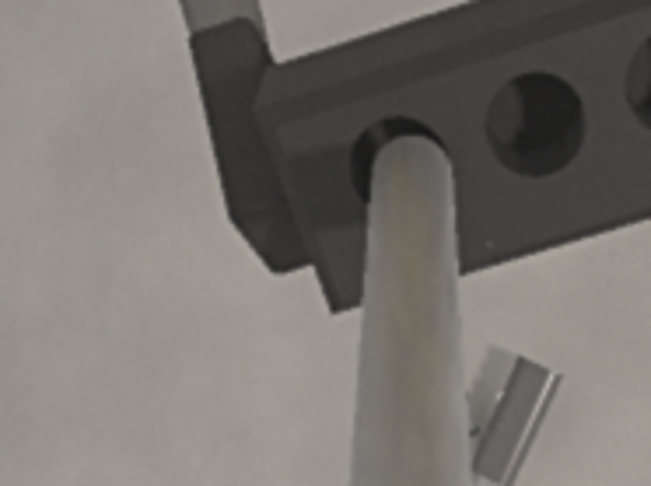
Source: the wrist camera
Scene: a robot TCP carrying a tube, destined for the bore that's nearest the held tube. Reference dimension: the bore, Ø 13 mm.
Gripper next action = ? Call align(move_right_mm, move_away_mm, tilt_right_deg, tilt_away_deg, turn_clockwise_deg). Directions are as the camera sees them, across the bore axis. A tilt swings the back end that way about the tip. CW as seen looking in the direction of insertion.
align(-1.7, -0.3, 0, -1, 0)
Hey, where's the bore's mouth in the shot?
(399, 168)
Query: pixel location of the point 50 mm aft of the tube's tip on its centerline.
(411, 337)
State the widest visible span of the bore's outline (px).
104 px
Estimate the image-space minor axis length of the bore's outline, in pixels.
99 px
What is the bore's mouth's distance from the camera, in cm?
19.7 cm
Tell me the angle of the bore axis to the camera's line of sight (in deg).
17°
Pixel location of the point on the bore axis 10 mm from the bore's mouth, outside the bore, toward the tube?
(399, 193)
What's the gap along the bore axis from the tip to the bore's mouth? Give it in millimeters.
2.4 mm
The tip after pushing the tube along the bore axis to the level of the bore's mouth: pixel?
(412, 171)
